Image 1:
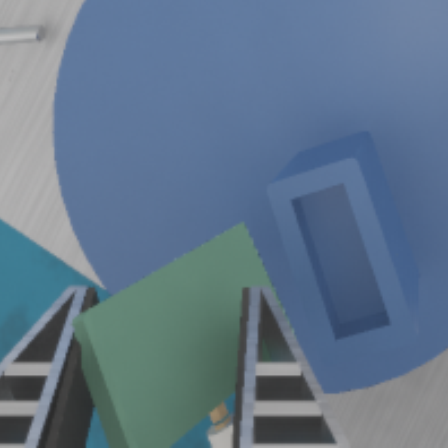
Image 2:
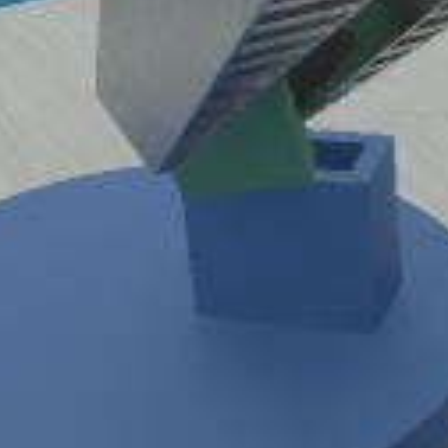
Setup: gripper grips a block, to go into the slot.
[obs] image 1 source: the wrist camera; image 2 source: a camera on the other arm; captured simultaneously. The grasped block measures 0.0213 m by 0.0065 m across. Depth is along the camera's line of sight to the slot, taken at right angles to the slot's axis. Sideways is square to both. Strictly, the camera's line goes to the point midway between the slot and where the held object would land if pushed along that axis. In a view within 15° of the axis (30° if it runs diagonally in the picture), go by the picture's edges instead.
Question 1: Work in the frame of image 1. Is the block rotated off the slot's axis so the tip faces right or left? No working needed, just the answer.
right

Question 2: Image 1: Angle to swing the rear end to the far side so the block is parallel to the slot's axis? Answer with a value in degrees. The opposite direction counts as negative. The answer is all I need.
-22

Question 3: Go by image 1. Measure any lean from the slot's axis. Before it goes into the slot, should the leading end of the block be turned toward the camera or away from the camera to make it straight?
away

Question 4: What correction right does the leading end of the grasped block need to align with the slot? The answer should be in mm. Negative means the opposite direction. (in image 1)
+10.9

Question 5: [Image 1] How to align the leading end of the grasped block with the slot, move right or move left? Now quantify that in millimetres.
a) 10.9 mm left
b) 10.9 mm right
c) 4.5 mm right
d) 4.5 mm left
b

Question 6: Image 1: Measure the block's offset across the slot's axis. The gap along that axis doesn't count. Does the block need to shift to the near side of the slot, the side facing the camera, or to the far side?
near

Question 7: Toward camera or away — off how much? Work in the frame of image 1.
9.7 mm away from the camera.

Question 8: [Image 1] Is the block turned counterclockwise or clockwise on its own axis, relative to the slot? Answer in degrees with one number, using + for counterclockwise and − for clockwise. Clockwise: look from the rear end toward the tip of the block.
+13

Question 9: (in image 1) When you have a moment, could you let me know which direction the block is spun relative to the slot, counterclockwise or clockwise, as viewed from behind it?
Counterclockwise

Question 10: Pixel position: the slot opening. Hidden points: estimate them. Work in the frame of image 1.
[339, 260]

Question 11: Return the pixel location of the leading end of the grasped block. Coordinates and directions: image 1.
[261, 282]

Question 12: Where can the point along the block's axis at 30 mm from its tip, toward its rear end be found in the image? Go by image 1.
[125, 375]

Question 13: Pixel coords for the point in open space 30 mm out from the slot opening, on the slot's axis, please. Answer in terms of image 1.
[312, 338]

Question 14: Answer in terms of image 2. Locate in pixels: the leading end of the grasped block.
[250, 176]

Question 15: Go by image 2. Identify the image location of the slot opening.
[286, 151]

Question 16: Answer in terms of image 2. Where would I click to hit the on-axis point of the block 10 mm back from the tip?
[233, 140]

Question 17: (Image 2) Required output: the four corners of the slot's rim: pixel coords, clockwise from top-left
[227, 132], [367, 143], [350, 171], [205, 159]

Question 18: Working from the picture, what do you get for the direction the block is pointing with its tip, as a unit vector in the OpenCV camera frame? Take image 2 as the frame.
[0.11, 0.58, 0.81]

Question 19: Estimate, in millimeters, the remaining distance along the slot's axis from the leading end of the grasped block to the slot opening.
2.6 mm

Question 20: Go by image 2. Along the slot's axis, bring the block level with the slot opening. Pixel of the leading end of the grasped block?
[251, 190]

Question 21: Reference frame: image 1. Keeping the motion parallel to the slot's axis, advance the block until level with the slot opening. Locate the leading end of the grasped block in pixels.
[264, 276]

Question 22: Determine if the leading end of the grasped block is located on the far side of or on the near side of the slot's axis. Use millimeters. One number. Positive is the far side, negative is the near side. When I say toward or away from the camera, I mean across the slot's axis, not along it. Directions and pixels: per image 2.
-13.1
